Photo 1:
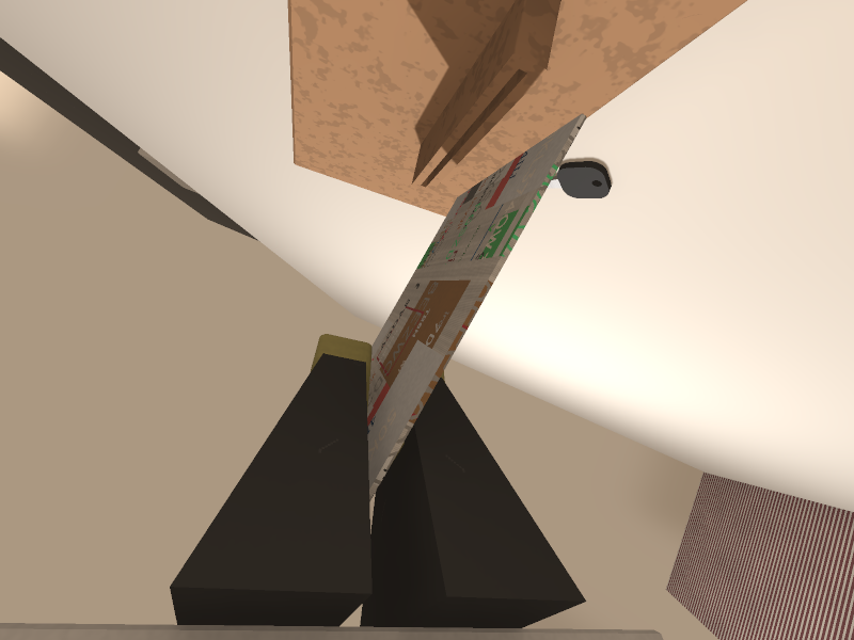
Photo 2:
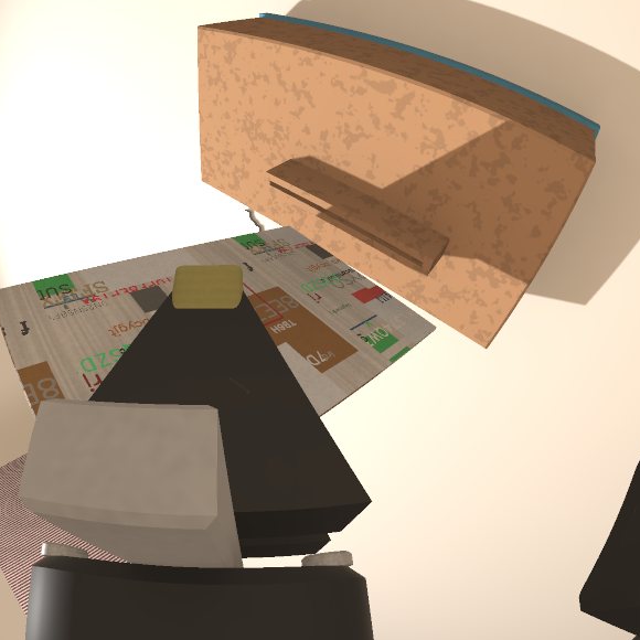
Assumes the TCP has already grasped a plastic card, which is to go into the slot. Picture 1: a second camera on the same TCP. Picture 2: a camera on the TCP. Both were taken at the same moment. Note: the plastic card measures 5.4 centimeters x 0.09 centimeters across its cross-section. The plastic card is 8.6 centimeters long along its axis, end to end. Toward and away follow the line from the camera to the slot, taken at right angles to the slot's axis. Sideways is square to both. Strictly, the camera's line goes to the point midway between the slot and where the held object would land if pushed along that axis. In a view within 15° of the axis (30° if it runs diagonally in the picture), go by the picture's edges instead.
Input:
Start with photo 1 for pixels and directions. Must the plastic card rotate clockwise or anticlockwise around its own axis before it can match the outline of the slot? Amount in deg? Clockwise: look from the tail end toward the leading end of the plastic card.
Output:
2° clockwise

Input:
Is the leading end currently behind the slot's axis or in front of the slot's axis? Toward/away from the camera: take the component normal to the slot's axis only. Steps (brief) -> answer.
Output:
Photo 1: leading end at (501, 169), slot at (458, 145)
Photo 2: leading end at (356, 272), slot at (340, 219)
Let g be the gap along the axis, d the offset away from photo 1's camera, and s the offset to the right in photo 1
s ≈ 10.3 mm
In photo 1 it looks 2.6 mm out along the axis: 0.86 g + 0.5 d - 0.03 s = 2.6
In photo 2 it looks 14.2 mm across the axis (down is positive): -0.61 d + 0.79 s = 14.2
Solving: g = 9.2 mm, d = -9.9 mm
Answer: in front

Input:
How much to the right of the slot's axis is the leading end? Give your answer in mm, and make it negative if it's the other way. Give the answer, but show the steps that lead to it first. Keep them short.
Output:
Leading end at (501, 169), slot at (458, 145)
Gap along the axis ≈ 9.2 mm
Pushed straight in, it lands at (510, 128)
Its miss has a component of 46.3 px to the right
Scale that way ≈ 4.51 px/mm
Offset = 46.3 / 4.51 = 10.3 mm
Answer: 10.3

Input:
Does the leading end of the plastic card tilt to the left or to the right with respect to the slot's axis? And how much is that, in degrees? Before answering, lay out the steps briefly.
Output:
Leading end at (501, 169)
50 mm back along its center line: (380, 381)
If it were straight, that would be at (450, 410)
The difference has a component of 75.2 px to the left
At about 5.05 px/mm, that's 75.2 / 5.05 = 14.9 mm
Its tail end leans asin(14.9 / 50) = 17° that way, so its leading end points to the right
Answer: 17° right

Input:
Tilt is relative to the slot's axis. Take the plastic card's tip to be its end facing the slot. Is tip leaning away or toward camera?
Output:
toward

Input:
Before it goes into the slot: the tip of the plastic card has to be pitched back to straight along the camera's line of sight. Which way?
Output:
Away from the lens
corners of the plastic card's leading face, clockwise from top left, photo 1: (459, 195), (576, 116), (581, 120), (462, 197)
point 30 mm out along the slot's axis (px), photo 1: (431, 267)
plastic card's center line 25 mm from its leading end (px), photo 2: (295, 295)
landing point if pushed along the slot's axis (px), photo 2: (373, 256)
